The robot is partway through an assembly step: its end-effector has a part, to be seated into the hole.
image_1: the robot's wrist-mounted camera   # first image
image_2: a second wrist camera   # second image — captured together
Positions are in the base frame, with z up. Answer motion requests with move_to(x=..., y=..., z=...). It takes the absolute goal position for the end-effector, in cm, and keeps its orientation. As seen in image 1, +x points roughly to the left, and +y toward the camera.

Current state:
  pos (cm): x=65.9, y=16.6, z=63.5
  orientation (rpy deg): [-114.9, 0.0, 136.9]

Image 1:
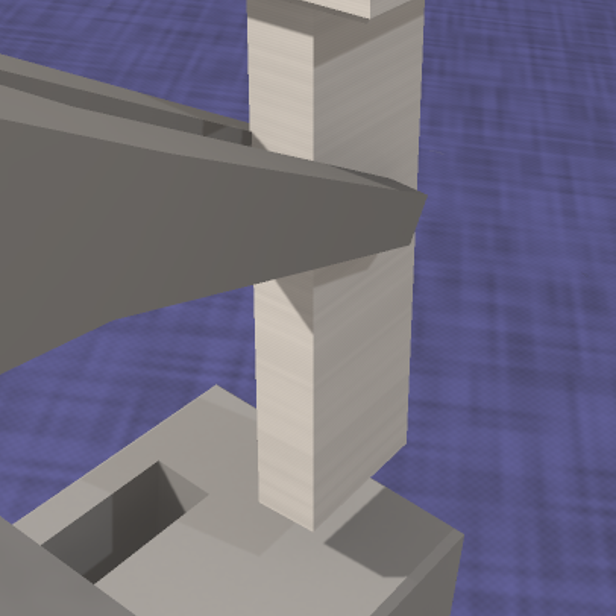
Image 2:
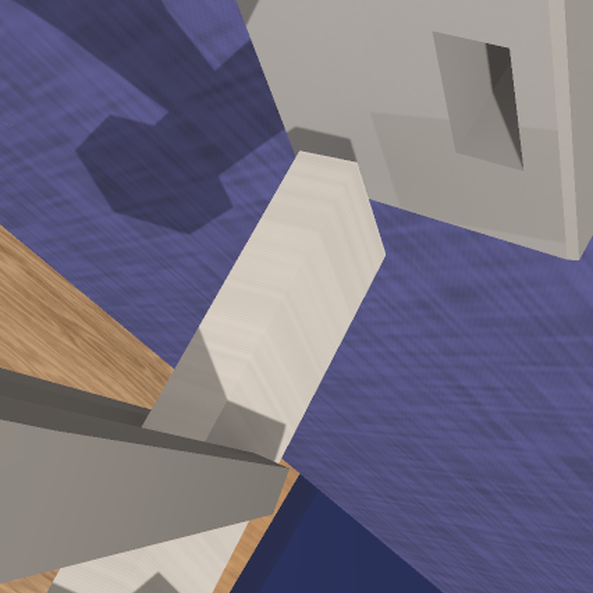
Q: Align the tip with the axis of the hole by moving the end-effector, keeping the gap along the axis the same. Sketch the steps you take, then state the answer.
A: Now at x=65.9, y=16.6, z=63.5
Move by x=2.5, y=0.0, z=0.0
x: 65.9 + 2.5 = 68.4
y: 16.6 + 0.0 = 16.6
z: 63.5 + 0.0 = 63.5
Answer: move_to(x=68.4, y=16.6, z=63.5)
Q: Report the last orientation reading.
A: [-114.9, 0.0, 136.9]
